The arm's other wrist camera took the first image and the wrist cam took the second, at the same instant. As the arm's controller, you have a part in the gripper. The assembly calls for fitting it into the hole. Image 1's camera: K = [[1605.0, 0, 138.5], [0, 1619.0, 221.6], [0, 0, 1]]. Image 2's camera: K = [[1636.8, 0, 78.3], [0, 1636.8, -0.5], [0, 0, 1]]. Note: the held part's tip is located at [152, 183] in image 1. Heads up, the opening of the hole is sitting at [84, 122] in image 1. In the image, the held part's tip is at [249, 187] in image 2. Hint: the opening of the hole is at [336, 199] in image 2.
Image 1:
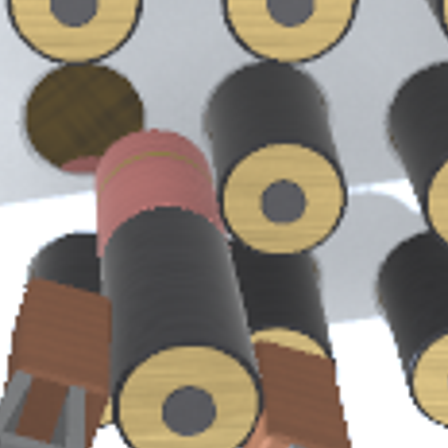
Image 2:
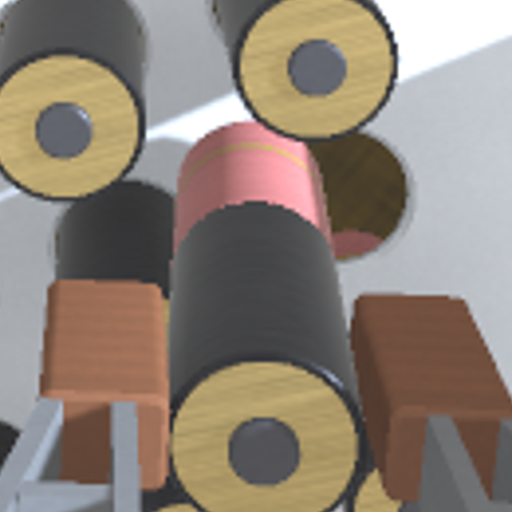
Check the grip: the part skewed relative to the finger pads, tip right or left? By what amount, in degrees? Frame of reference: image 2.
4° right
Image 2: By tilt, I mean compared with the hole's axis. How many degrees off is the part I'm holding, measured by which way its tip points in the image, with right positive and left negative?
3°
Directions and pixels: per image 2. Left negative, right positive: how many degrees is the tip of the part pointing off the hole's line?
3°
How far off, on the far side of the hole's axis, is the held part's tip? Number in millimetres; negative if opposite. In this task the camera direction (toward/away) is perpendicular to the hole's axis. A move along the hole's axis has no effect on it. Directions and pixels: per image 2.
-6
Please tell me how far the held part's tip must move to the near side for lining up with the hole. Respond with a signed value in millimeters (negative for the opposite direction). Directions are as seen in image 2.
-6
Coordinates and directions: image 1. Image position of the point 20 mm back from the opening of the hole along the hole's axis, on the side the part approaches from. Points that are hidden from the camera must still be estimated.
[79, 188]
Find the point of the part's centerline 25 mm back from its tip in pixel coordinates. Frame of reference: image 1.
[168, 280]
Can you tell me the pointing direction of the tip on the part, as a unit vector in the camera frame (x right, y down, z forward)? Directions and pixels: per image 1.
[-0.06, -0.43, 0.90]
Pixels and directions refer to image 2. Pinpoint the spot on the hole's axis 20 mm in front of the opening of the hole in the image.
[366, 282]
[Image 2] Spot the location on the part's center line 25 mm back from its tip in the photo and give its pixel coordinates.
[255, 294]
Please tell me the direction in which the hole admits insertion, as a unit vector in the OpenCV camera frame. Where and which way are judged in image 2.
[0.02, -0.26, 0.97]
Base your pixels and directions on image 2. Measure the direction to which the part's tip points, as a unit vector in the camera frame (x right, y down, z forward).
[0.08, -0.25, 0.96]
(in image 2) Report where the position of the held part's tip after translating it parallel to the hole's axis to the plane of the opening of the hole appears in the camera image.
[244, 168]
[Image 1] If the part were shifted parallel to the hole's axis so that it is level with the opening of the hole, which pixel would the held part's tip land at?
[152, 165]
